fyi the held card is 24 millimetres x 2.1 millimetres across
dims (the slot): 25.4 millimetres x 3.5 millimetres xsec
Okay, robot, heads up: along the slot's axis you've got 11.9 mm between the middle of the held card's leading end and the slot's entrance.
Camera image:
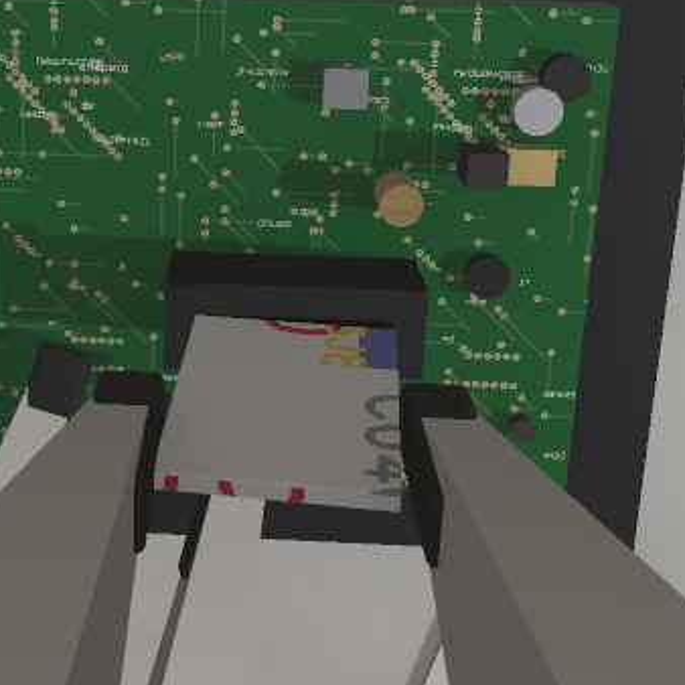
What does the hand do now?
Swing the held card's back end 6° right and 8° closer to the camera, pivoting on its leading end. Move the held card 4.9 mm farther from the camera. Then push it straight in.
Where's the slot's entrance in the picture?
[293, 331]
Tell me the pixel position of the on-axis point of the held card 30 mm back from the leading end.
[276, 480]
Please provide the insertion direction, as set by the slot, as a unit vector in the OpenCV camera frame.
[0.06, -0.26, 0.96]
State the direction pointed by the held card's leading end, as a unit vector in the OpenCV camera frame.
[0.15, -0.40, 0.91]
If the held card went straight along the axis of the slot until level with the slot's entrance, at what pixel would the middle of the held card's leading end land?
[291, 296]
